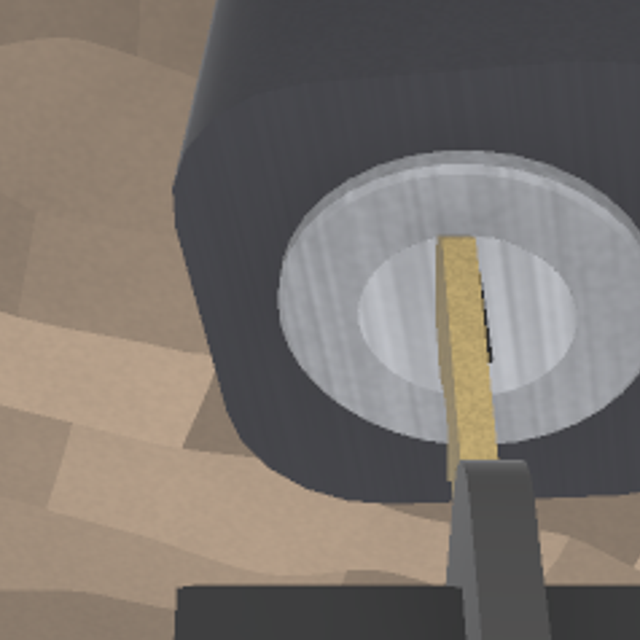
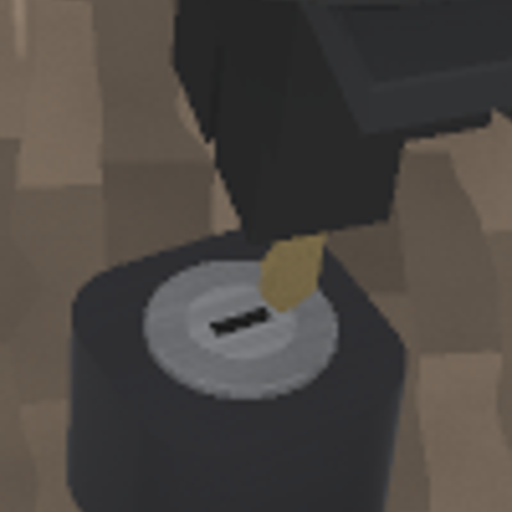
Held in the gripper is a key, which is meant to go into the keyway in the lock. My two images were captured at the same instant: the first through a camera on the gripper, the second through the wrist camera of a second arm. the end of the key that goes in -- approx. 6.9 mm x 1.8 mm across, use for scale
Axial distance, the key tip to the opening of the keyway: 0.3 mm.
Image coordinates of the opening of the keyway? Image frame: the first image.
x=466, y=318
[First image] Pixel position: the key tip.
x=452, y=248
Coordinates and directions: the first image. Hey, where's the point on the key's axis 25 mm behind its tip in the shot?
x=482, y=594
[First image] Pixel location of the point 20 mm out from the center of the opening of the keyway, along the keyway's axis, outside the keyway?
x=451, y=580
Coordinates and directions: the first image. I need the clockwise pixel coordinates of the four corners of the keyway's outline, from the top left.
x=439, y=272, x=480, y=269, x=493, y=362, x=454, y=364
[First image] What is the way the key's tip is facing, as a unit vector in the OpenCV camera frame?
[0.00, -0.70, 0.71]
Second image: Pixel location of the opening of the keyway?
x=241, y=321
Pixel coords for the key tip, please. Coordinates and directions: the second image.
x=283, y=305
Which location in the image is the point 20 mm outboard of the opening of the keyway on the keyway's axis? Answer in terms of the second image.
x=253, y=189
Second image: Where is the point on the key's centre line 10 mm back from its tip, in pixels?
x=292, y=246
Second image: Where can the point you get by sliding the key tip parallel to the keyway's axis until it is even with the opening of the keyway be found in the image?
x=283, y=306
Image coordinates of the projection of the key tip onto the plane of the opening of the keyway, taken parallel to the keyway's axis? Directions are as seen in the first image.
x=452, y=245
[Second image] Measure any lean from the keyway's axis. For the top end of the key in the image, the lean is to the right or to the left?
right
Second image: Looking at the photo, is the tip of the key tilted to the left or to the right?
To the left.
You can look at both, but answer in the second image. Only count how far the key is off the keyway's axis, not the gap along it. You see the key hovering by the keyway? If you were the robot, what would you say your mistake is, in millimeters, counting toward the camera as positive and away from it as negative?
-3 mm
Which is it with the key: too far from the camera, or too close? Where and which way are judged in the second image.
Too far from the camera, 3 mm.
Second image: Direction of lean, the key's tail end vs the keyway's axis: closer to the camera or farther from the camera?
Closer
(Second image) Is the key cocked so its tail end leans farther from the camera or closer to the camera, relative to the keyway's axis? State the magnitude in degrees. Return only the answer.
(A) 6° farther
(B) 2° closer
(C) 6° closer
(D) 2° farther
C
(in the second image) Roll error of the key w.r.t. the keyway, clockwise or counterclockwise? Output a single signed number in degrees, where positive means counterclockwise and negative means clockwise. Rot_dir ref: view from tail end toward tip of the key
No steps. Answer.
-10
